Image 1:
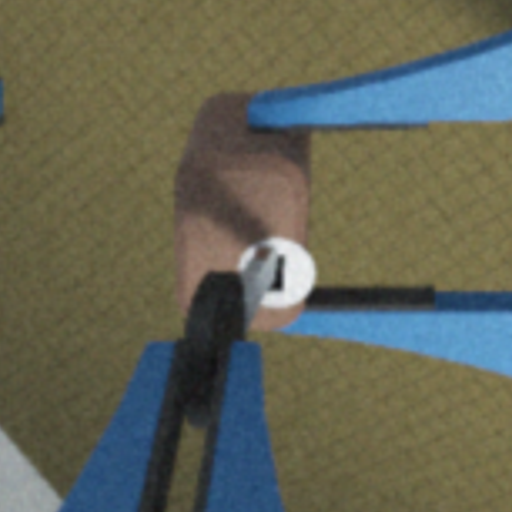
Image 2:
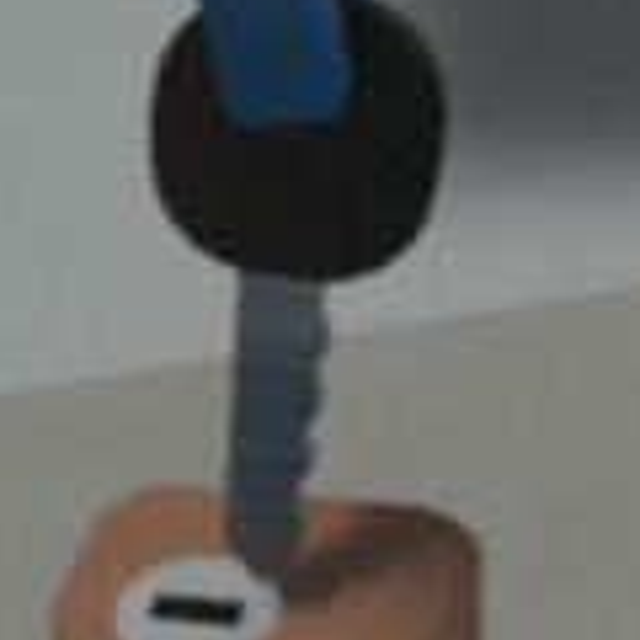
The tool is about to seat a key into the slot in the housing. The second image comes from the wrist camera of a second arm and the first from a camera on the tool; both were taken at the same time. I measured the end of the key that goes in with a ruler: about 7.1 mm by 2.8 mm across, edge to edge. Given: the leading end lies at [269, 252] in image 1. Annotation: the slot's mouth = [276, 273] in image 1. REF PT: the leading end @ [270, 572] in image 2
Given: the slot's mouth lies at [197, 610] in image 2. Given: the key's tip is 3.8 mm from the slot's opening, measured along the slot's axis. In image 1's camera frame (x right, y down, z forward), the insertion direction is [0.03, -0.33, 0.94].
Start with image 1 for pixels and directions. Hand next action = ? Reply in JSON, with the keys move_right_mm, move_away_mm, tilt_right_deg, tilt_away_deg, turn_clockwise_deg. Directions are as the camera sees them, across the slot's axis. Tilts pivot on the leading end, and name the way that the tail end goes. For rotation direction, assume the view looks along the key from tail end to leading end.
{"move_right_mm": 1.7, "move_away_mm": 5.8, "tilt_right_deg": 9, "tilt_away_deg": 4, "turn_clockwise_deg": 2}
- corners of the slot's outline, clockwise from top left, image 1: [267, 253], [285, 254], [284, 292], [267, 292]
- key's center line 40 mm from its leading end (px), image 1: [208, 362]
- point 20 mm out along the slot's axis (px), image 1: [269, 333]
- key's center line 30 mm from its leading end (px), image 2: [293, 215]
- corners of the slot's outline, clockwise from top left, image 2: [157, 593], [247, 602], [238, 628], [146, 619]
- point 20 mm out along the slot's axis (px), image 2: [175, 403]
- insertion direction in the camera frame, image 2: [0.01, 0.84, 0.54]
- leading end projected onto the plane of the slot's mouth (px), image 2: [273, 608]
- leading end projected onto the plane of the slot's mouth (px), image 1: [270, 242]
